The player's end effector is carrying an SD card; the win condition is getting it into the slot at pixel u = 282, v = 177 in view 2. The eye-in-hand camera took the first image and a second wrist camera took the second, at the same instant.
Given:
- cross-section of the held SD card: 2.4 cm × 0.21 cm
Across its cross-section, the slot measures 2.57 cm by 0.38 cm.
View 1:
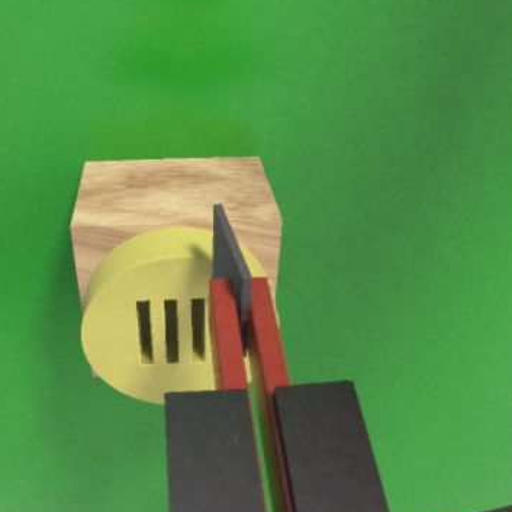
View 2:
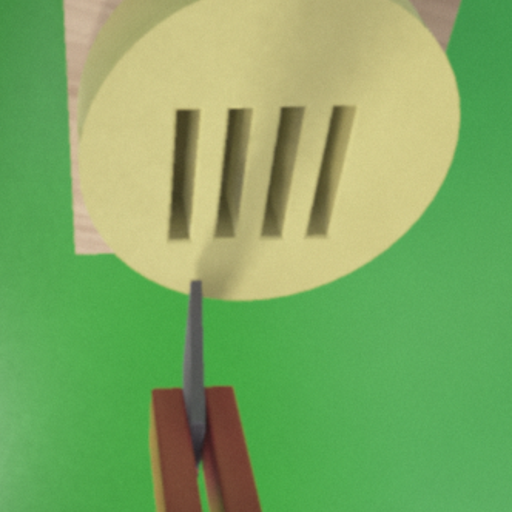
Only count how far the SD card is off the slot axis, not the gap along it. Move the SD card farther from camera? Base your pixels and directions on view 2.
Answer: No
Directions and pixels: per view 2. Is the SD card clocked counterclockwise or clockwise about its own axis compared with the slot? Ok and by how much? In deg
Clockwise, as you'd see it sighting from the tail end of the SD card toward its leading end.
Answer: 0°
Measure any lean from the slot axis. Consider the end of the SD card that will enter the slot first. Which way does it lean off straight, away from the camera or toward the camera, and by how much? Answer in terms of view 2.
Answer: Away from the camera, 2°
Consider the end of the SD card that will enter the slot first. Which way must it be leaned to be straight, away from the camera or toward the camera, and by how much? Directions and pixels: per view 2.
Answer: Toward the camera, 2°
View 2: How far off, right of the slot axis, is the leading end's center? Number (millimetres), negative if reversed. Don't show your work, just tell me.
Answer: -21
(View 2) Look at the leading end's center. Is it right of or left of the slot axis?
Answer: left
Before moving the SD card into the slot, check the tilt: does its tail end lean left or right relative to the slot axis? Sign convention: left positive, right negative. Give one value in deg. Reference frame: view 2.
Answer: 6
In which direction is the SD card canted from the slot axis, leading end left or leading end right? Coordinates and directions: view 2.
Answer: right
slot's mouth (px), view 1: [171, 333]
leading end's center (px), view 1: [216, 243]
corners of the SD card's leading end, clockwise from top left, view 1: [213, 204], [221, 203], [219, 278], [211, 279]
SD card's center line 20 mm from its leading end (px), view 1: [233, 288]
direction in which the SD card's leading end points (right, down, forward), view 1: [-0.17, -0.51, 0.84]
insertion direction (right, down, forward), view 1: [-0.07, -0.52, 0.85]
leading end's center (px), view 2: [191, 326]
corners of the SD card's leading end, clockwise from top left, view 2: [190, 279], [202, 279], [193, 368], [182, 367]
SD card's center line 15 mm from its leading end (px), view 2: [192, 387]
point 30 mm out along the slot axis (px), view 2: [323, 307]
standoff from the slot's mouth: 1 mm
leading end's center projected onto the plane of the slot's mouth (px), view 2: [191, 321]
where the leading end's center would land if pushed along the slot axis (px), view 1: [216, 240]
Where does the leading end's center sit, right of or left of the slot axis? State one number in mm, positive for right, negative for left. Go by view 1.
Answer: 15
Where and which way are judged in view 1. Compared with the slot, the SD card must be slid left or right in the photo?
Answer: Left
